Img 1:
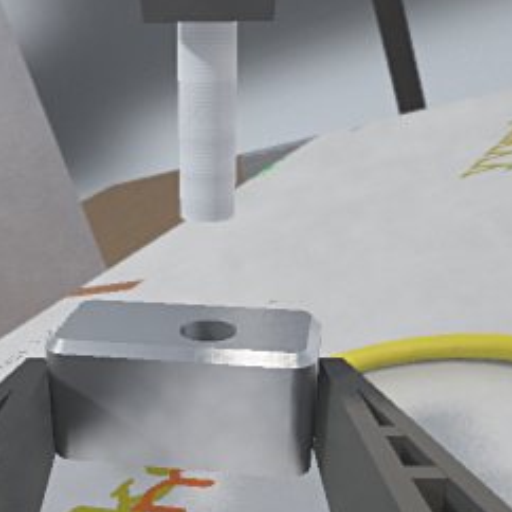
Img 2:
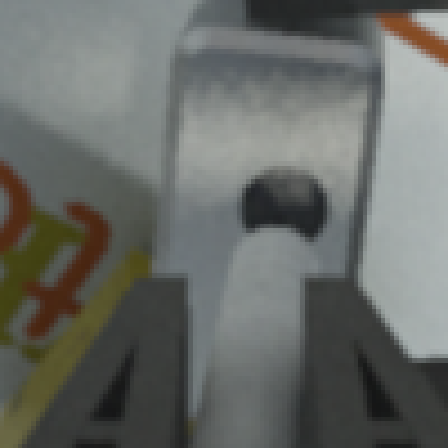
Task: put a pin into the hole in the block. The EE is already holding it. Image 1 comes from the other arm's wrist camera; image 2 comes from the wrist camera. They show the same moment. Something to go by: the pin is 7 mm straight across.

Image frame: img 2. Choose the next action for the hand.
It's lined up and straight, so guide it straight in.
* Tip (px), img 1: x=207, y=215
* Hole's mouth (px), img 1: x=208, y=330
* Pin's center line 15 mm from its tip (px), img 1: x=207, y=91
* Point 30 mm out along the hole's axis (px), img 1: x=208, y=99
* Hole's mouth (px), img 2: x=284, y=209
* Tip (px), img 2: x=274, y=268
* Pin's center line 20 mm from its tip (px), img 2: x=259, y=361
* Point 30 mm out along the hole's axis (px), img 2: x=264, y=330
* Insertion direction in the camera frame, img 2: [0.07, -0.39, 0.92]
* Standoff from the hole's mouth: 16 mm
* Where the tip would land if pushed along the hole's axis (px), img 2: x=284, y=210
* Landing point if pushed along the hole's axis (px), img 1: x=207, y=330
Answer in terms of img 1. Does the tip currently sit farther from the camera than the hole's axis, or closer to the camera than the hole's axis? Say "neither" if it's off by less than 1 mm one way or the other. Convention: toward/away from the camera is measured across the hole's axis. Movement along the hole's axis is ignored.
neither
